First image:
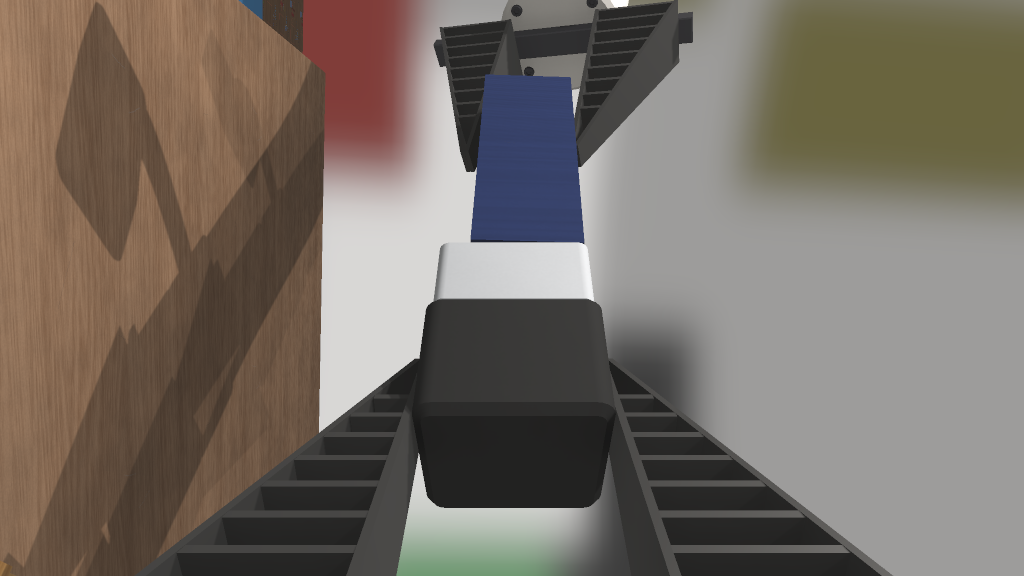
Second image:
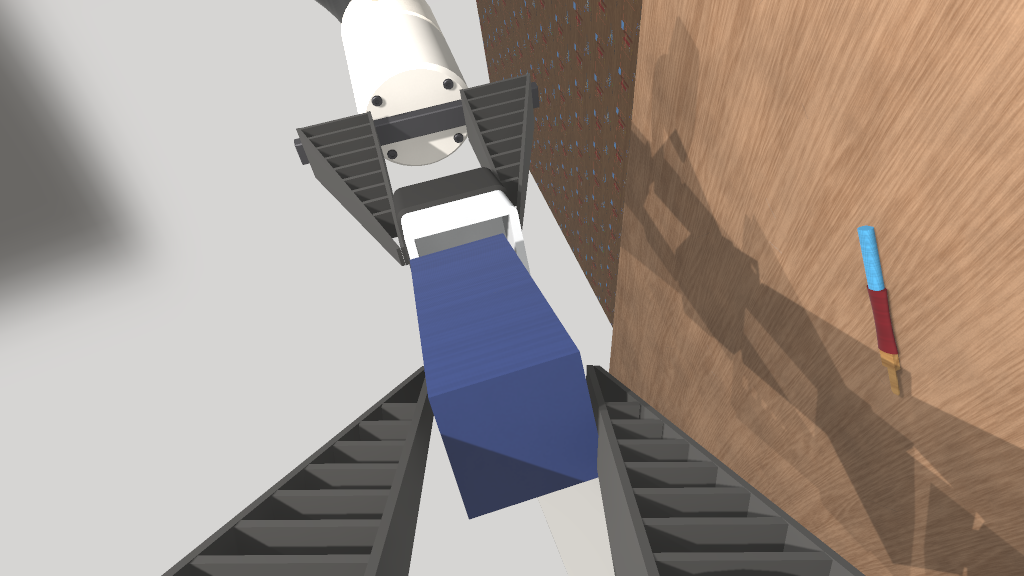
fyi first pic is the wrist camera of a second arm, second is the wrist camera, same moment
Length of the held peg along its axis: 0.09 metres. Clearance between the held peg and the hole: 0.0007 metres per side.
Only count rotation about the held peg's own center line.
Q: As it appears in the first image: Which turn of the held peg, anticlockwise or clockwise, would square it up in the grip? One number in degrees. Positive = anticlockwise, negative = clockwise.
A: 13
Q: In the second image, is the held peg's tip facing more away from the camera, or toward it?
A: away
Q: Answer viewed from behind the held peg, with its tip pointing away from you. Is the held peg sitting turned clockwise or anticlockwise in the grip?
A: anticlockwise
